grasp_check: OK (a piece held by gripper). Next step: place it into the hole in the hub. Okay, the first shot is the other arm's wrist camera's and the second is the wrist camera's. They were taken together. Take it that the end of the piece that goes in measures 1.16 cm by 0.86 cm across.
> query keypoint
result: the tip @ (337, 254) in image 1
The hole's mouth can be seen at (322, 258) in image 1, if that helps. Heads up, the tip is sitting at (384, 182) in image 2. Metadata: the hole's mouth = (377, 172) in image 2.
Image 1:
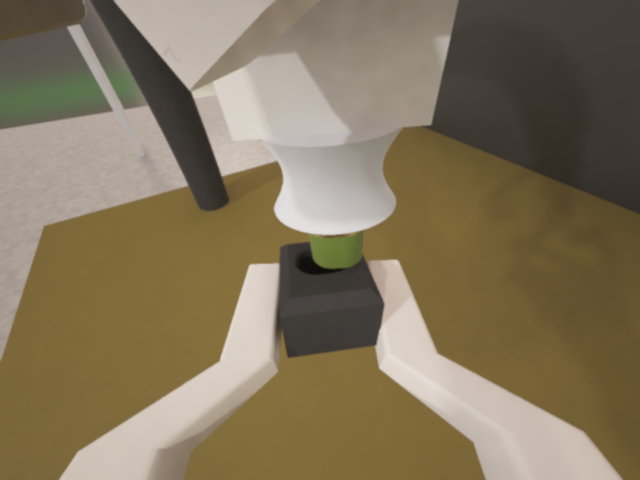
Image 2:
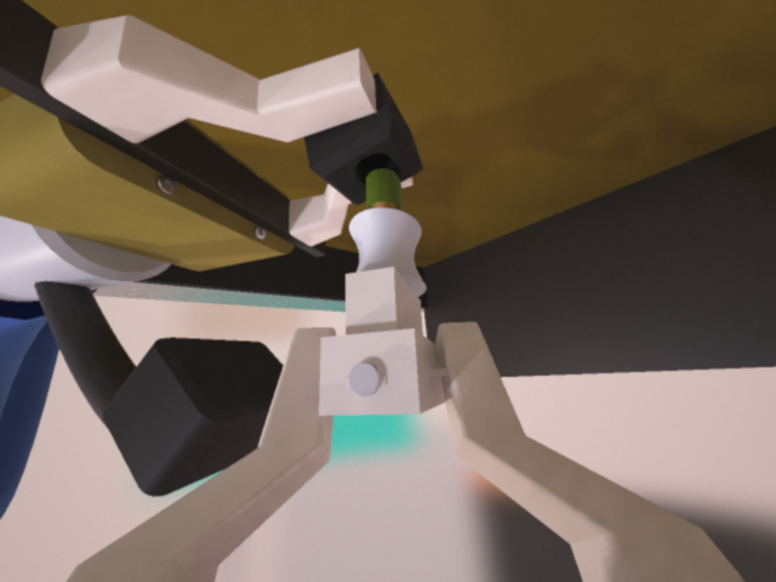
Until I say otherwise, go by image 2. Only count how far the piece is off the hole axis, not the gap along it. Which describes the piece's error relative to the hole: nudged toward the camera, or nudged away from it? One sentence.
It's nudged away from the camera.

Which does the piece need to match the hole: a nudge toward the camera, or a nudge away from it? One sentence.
It needs a nudge toward the camera.

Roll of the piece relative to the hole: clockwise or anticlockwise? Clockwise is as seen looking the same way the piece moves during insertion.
clockwise

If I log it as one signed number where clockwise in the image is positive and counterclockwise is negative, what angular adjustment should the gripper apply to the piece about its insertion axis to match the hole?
-9.3°

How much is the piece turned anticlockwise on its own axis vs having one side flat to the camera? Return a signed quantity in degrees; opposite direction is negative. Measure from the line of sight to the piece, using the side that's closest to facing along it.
16.3

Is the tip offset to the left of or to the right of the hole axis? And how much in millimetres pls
right, 1 mm

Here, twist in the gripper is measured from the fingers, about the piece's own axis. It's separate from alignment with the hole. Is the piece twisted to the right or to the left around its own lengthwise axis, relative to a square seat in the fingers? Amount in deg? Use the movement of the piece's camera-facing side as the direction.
left, 18.5°

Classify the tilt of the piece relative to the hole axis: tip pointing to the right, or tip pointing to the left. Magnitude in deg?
right, 11.1°

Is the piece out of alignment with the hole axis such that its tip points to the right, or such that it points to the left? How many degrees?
right, 11.1°

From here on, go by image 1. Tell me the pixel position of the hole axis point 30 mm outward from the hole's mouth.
(316, 117)

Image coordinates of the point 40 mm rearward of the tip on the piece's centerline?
(323, 32)

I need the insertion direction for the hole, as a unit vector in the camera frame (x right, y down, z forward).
[0.04, 0.82, 0.57]

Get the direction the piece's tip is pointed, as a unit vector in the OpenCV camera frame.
[0.09, 0.70, 0.71]

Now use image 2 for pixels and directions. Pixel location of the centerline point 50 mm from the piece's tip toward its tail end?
(392, 375)

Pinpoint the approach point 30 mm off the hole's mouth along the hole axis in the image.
(407, 277)

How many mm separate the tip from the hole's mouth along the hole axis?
1 mm

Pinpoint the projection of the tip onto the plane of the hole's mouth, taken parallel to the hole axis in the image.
(383, 179)

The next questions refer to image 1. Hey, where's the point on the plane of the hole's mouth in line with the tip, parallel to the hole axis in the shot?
(337, 257)

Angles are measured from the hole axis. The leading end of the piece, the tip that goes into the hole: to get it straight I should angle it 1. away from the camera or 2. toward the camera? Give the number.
2

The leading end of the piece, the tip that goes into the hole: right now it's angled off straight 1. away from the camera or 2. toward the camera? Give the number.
1

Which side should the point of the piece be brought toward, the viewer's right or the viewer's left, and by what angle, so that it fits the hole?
The viewer's left, 2.8°
